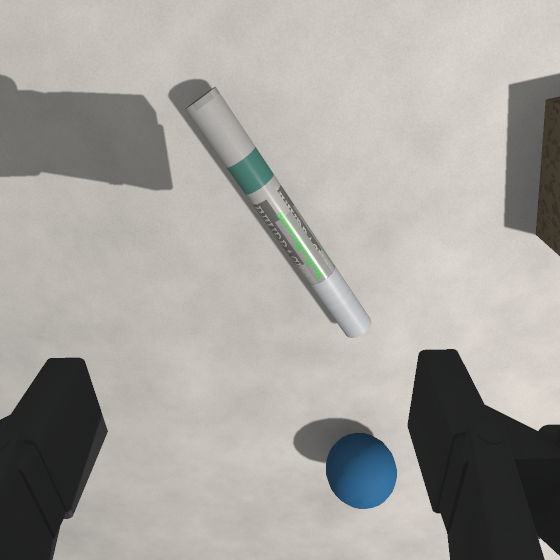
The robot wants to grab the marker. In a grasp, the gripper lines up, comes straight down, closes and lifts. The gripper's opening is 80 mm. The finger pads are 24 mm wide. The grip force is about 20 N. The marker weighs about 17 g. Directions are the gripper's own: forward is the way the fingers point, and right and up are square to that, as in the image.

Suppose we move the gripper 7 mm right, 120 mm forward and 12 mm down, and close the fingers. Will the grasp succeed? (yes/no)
yes

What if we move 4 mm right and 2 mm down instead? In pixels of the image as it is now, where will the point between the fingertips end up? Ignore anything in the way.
(269, 398)

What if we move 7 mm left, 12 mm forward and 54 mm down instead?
(245, 485)

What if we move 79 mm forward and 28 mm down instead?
(267, 309)

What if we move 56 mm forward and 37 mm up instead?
(256, 180)

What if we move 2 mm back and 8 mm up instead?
(251, 373)

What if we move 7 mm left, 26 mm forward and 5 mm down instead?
(238, 344)

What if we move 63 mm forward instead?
(263, 271)

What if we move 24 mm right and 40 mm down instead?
(341, 489)
